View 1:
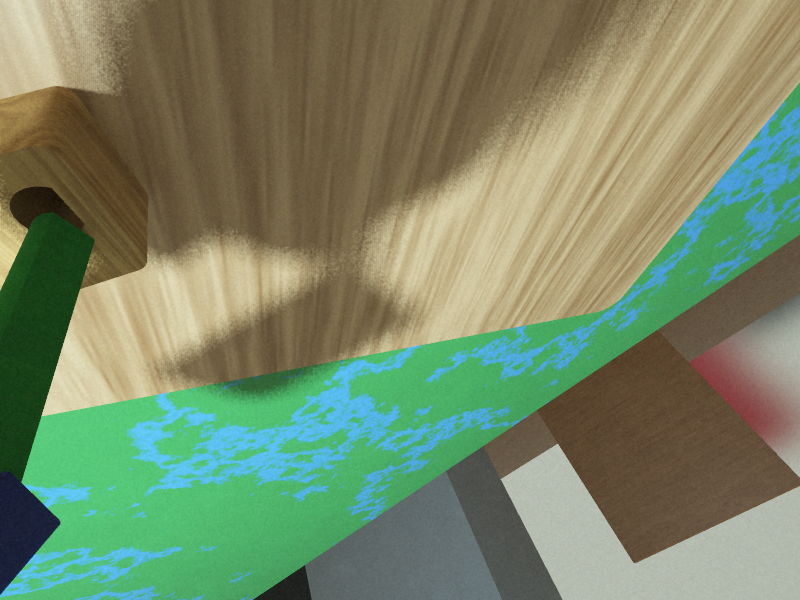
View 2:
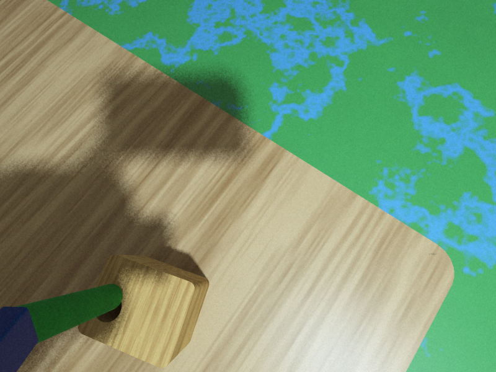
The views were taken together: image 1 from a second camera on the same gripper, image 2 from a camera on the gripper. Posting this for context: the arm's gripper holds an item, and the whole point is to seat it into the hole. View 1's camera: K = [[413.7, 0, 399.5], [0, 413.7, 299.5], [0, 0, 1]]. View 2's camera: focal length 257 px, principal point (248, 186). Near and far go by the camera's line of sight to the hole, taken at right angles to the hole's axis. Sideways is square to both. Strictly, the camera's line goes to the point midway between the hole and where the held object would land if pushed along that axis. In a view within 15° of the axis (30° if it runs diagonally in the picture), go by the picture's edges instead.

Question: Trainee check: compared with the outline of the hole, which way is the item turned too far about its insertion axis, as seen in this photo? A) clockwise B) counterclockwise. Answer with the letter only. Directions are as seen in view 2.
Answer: B

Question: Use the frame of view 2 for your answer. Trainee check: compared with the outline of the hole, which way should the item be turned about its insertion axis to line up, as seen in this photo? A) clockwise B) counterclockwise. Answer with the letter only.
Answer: A

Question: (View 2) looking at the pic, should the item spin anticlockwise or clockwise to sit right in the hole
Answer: clockwise

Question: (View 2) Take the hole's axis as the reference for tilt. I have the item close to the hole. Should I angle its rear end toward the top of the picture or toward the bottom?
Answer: Top

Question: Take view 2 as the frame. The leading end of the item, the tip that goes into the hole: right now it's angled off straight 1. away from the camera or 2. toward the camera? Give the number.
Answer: 1

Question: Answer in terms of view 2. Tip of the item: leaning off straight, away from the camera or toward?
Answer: Away

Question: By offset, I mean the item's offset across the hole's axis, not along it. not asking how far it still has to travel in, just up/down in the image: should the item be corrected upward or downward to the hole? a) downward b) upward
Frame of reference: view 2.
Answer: a

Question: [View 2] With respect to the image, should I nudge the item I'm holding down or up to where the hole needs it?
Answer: down

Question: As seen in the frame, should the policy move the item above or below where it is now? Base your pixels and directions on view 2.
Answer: Below

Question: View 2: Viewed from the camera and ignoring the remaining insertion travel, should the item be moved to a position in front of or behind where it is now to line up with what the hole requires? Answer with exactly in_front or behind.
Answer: behind
